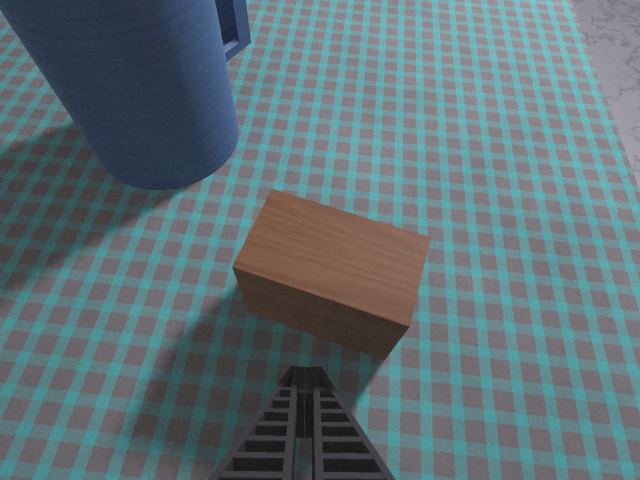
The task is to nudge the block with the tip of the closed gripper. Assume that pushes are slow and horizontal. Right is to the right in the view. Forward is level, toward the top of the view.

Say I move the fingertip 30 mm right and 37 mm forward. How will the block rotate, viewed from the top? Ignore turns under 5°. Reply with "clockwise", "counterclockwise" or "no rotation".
counterclockwise

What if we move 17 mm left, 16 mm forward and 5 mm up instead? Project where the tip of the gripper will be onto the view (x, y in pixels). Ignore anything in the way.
(259, 338)
